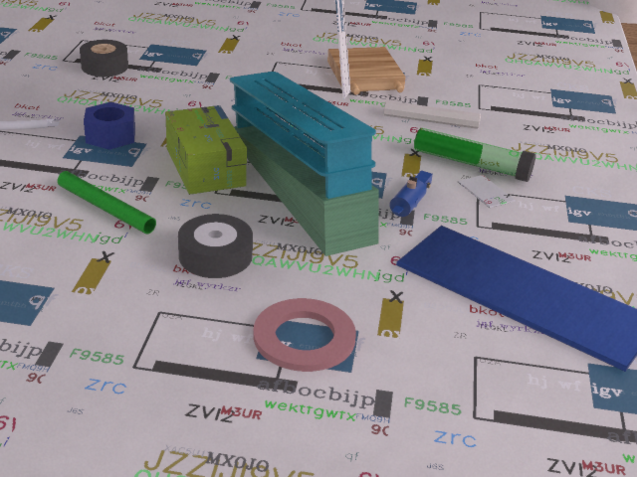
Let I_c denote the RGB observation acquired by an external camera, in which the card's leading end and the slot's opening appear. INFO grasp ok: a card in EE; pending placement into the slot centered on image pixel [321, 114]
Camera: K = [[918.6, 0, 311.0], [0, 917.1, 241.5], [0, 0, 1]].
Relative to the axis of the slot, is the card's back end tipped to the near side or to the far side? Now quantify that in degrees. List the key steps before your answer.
If it were straight, the card would be seen about 73° from end-on
It's seen about 86° from end-on
Its back end leans 86 - 73 = 13° to the far side, so its tip points to the near side
Answer: 13° to the far side
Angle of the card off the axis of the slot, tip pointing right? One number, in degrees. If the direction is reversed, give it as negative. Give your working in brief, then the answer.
Tip at [346, 95]
50 mm back along its center line: [340, 6]
If it were straight, that would be at [346, 8]
The difference has a component of 5.8 px left
At about 1.78 px/mm, that's 5.8 / 1.78 = 3.3 mm
Its back end leans asin(3.3 / 50) = 4° that way, so its tip points right
Answer: 4
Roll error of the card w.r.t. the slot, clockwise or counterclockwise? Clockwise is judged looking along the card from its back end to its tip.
clockwise
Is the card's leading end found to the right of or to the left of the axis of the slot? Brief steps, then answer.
Tip at [346, 95], slot at [321, 114]
Gap along the axis ≈ 10.0 mm
Pushed straight in, it lands at [347, 111]
Its miss has a component of 25.1 px right
Scale that way ≈ 1.72 px/mm
Offset = 25.1 / 1.72 = 14.6 mm
Answer: right
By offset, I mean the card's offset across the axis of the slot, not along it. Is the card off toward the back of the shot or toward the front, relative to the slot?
Toward the back
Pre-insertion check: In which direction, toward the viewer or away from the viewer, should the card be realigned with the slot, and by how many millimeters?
Toward the viewer, 4.4 mm
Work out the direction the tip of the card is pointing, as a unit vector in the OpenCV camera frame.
[0.08, 0.97, 0.23]
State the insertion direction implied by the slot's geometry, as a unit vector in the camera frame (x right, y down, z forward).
[0.02, 0.90, 0.44]
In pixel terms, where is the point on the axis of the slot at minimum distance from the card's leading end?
[321, 98]
